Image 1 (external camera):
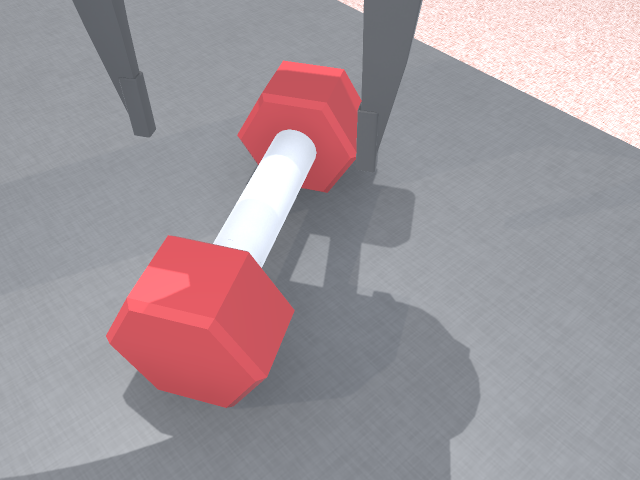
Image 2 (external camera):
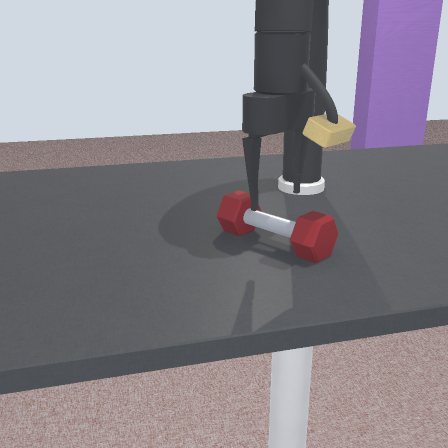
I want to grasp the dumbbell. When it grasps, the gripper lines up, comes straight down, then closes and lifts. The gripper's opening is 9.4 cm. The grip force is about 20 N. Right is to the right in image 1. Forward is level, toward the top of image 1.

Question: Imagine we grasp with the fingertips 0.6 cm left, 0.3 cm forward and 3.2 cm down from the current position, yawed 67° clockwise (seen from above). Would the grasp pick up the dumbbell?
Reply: No.
